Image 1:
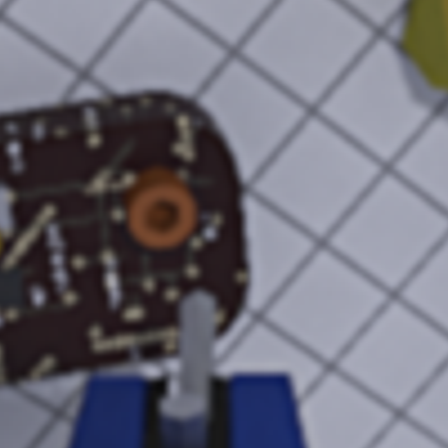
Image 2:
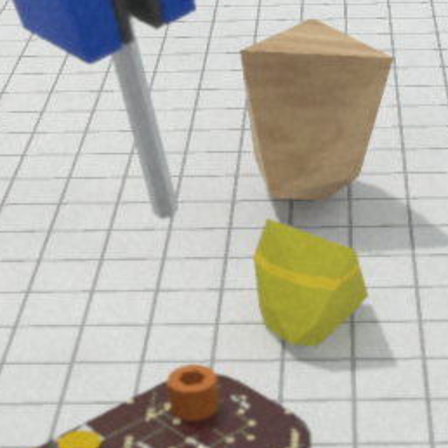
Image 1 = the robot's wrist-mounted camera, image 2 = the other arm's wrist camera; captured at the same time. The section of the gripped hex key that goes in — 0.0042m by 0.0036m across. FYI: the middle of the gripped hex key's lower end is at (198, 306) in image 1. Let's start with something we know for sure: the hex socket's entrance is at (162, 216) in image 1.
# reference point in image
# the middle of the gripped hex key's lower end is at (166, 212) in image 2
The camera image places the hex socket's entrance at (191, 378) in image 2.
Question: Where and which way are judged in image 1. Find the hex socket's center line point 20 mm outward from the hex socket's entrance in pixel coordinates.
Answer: (186, 282)

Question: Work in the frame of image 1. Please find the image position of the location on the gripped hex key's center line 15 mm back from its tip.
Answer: (196, 375)

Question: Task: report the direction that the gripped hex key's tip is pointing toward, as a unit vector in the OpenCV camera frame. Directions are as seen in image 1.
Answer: [-0.06, -0.61, 0.79]

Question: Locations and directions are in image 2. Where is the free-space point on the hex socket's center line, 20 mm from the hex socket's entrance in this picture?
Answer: (182, 278)

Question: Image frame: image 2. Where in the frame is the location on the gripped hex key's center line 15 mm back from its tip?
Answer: (146, 133)

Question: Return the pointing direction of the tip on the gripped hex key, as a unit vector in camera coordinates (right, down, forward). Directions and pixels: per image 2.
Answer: [0.13, 0.70, 0.70]

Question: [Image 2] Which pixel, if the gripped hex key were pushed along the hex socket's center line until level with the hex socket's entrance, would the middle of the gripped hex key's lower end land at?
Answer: (182, 373)

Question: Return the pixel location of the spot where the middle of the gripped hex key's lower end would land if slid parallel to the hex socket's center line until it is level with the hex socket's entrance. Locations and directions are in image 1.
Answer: (159, 200)

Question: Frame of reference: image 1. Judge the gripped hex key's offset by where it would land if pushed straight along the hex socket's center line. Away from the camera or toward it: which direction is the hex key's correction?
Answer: Away from the camera.

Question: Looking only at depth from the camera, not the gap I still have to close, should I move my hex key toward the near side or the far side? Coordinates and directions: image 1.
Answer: Toward the far side.

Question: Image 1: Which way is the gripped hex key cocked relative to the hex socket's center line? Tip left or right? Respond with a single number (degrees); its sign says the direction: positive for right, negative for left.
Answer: +11

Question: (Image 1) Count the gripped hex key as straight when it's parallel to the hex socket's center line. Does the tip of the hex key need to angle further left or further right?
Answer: Further left
